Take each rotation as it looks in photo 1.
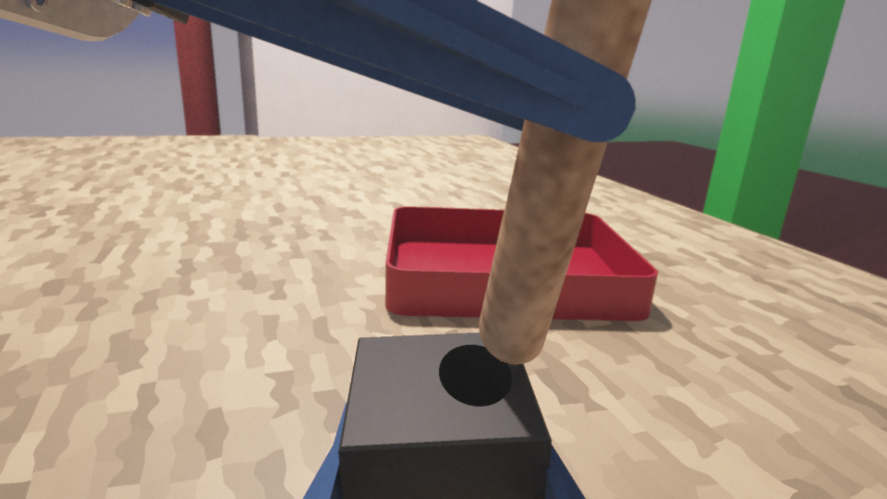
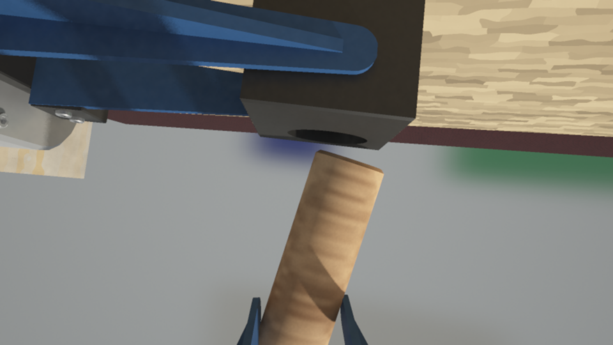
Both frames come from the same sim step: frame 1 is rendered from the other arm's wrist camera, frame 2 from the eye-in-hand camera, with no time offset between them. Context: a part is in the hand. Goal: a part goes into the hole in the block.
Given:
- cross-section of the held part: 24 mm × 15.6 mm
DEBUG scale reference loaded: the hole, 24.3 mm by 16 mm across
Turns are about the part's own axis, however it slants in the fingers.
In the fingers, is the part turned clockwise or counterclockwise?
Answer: Clockwise
